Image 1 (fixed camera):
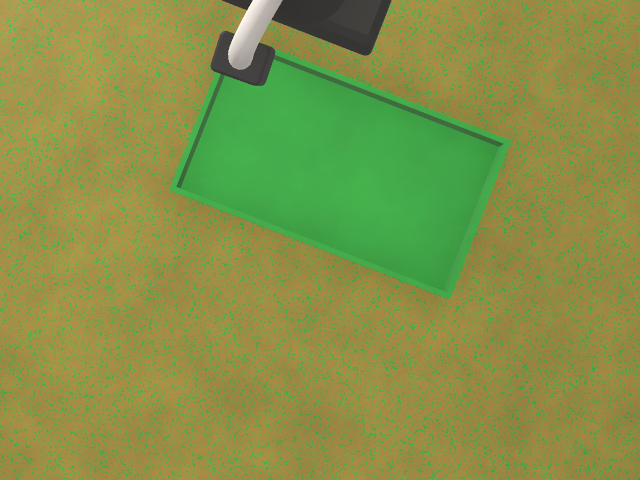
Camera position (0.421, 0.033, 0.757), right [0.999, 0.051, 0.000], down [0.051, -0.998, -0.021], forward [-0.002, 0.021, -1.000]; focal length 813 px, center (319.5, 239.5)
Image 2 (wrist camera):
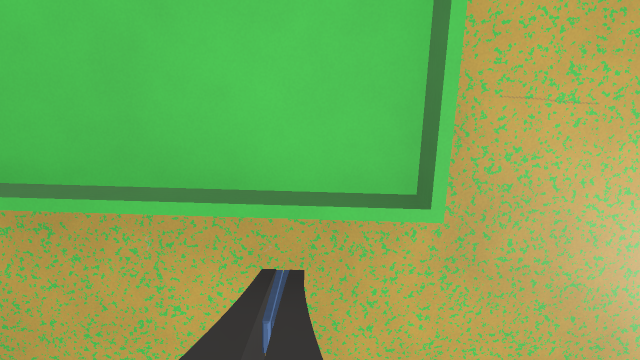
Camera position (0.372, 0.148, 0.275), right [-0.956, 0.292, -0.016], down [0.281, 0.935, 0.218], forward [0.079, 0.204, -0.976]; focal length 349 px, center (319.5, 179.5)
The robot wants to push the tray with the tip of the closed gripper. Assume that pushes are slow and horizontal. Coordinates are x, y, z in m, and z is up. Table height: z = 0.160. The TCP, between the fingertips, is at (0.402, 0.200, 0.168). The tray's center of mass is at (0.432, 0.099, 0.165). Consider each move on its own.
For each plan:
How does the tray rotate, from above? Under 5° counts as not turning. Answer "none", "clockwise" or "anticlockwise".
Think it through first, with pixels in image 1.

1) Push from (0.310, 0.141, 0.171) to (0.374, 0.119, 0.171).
Center of mass: (339, 167)
Path: (174, 100) to (261, 134)
Looking along the push, its line passes 0.001 m left of the center of mass.
That leaves almost no lever to turn it.
Answer: none

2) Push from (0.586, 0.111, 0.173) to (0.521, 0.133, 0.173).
Center of mass: (339, 167)
Path: (555, 160) to (466, 125)
Looking along the push, its line passes 0.060 m right of the center of mass.
Pushing on the right turns it counterclockwise.
Answer: anticlockwise

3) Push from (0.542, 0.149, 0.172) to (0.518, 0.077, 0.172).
Center of mass: (339, 167)
Path: (495, 104) to (457, 203)
Looking along the push, its line passes 0.089 m left of the center of mass.
Pushing on the left turns it clockwise.
Answer: clockwise

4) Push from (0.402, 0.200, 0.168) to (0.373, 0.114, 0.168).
Center of mass: (339, 167)
Path: (306, 26) to (261, 142)
Looking along the push, its line passes 0.060 m right of the center of mass.
Pushing on the right turns it counterclockwise.
Answer: anticlockwise

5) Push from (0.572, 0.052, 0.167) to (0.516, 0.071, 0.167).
Center of mass: (339, 167)
Path: (529, 240) to (453, 211)
The line of the push goes through the center of mass.
That leaves almost no lever to turn it.
Answer: none
